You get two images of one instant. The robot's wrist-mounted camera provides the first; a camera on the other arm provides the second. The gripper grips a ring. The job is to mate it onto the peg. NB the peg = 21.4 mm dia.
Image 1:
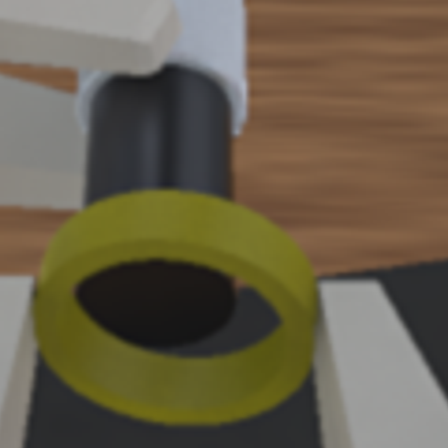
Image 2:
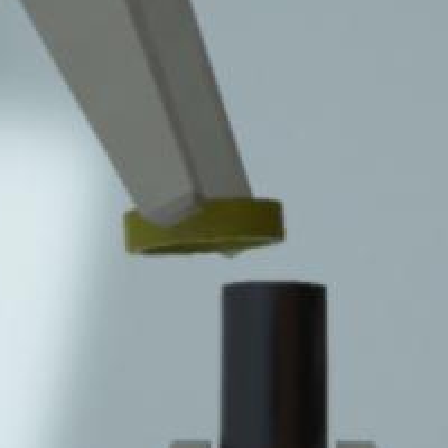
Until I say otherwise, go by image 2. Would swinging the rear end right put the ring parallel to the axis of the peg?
Yes
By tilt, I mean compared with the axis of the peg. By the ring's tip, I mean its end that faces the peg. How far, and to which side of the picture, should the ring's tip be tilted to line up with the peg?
5° to the left
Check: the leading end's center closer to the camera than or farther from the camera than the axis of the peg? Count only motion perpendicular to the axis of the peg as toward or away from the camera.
Farther
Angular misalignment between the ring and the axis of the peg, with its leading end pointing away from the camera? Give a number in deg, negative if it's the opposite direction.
4
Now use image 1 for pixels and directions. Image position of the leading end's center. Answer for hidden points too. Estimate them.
(179,286)
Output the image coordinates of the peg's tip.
(155,301)
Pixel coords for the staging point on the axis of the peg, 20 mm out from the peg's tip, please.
(151,434)
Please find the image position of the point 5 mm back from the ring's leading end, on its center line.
(174,318)
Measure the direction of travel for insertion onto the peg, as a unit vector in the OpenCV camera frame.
[0.01, -0.69, 0.72]
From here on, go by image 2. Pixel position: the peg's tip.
(273,287)
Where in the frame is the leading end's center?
(206,247)
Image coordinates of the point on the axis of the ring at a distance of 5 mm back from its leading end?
(204,223)
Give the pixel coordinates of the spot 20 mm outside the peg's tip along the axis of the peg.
(274,189)
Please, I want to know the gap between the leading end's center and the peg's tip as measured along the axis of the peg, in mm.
9 mm
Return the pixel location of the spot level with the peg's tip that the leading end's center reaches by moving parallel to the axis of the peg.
(205,291)
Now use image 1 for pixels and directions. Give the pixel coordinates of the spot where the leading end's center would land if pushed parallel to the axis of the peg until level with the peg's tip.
(180,226)
